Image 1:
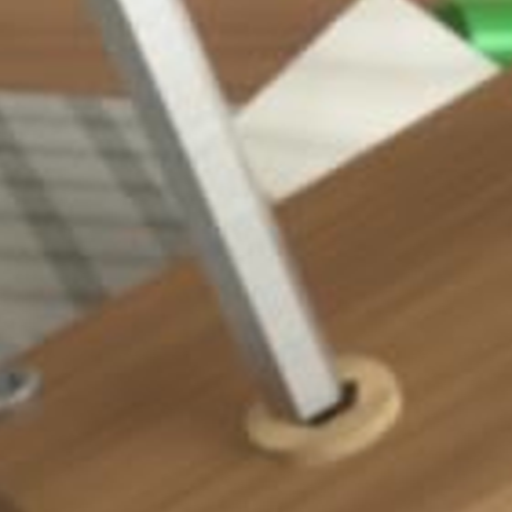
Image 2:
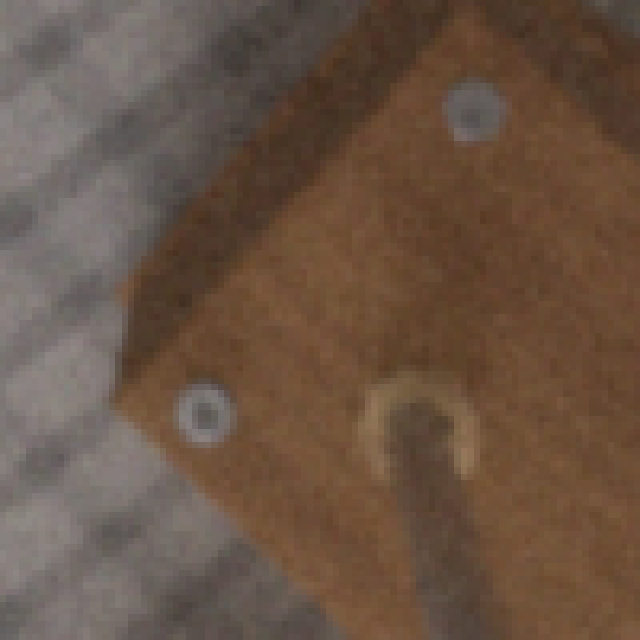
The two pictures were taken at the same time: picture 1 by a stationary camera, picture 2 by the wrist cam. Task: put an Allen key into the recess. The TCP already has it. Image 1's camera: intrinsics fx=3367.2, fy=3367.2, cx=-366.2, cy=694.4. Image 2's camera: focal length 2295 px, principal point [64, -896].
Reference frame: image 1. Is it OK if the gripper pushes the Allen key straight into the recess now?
No. Tilt the Allen key's tail end 2° to the right and 7° toward the viewer, pivoting on its tip. Shift the Allen key 1 mm to the right. Then push it straight in.
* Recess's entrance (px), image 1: [319, 402]
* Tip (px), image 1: [308, 404]
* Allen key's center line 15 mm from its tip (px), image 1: [217, 194]
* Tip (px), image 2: [412, 430]
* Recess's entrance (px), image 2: [420, 433]
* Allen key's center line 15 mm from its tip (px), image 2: [437, 520]
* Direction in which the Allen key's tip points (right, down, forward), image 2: [0.03, 0.15, 0.99]
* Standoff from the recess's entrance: 0 mm
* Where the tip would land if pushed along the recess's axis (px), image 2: [412, 427]
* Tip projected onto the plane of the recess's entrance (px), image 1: [310, 409]
